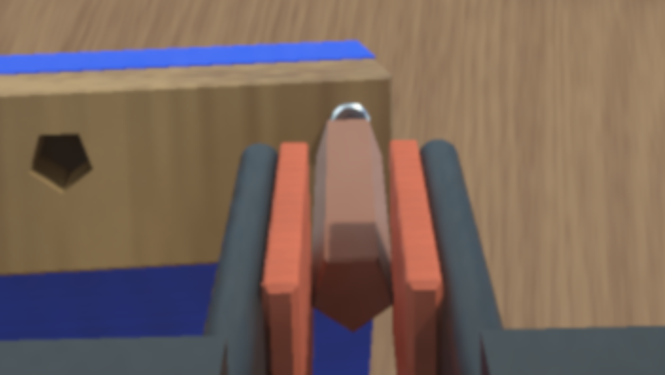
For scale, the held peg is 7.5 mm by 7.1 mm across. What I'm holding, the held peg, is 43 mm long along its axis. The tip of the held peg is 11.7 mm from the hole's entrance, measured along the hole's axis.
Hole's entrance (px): [60, 160]
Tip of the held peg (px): [348, 145]
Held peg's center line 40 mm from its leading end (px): [351, 281]
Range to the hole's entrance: 17.8 cm
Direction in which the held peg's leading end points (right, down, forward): [0.00, -0.28, 0.96]
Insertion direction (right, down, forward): [-0.10, -0.15, 0.98]
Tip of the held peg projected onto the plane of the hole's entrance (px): [338, 129]
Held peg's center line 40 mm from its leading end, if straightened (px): [397, 224]
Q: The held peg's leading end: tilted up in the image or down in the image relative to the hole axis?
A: Up
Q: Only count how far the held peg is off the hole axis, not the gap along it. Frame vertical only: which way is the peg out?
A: Toward the top
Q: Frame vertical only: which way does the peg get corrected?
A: Toward the bottom
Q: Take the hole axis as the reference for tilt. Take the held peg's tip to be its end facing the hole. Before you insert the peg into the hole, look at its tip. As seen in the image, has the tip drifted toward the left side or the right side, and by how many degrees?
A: The right side, 6 degrees
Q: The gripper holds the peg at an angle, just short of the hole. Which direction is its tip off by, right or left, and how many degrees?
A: Right, 6 degrees
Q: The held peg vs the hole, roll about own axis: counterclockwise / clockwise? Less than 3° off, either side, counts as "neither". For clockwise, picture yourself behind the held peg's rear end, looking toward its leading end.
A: neither
